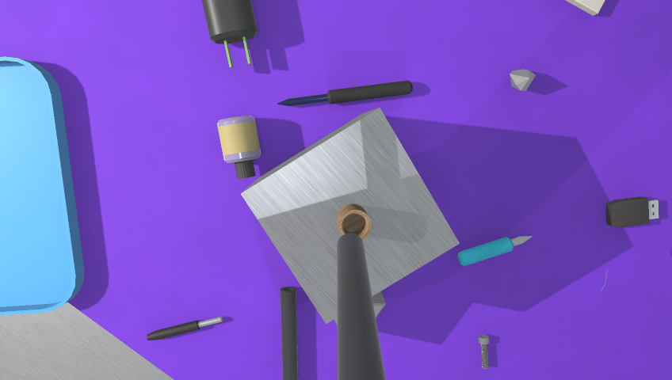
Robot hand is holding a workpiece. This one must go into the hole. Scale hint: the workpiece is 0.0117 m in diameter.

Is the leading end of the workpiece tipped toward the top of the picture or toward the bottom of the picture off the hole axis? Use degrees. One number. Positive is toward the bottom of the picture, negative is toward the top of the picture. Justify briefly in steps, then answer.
Leading end at [350, 245]
50 mm back along its center line: [354, 300]
If it were straight, that would be at [362, 284]
The difference has a component of 16.5 px toward the bottom of the picture
At about 2.9 px/mm, that's 16.5 / 2.9 = 5.7 mm
Its rear end leans asin(5.7 / 50) = 7° that way, so its leading end points toward the top of the picture
Final answer: -7
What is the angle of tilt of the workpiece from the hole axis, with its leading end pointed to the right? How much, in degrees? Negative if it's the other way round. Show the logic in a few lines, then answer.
Leading end at [350, 245]
50 mm back along its center line: [354, 300]
If it were straight, that would be at [362, 284]
The difference has a component of 7.0 px to the left
At about 3.02 px/mm, that's 7.0 / 3.02 = 2.3 mm
Its rear end leans asin(2.3 / 50) = 3° that way, so its leading end points to the right
Final answer: 3
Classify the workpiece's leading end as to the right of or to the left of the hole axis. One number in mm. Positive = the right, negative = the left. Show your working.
Leading end at [350, 245], hole at [355, 225]
Gap along the axis ≈ 33.0 mm
Pushed straight in, it lands at [345, 229]
Its miss has a component of 9.8 px to the left
Scale that way ≈ 1.95 px/mm
Offset = 9.8 / 1.95 = 5.0 mm
Final answer: -5.0
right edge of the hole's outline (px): [367, 225]
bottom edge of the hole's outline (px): [355, 237]
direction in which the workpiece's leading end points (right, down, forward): [0.00, -0.24, 0.97]
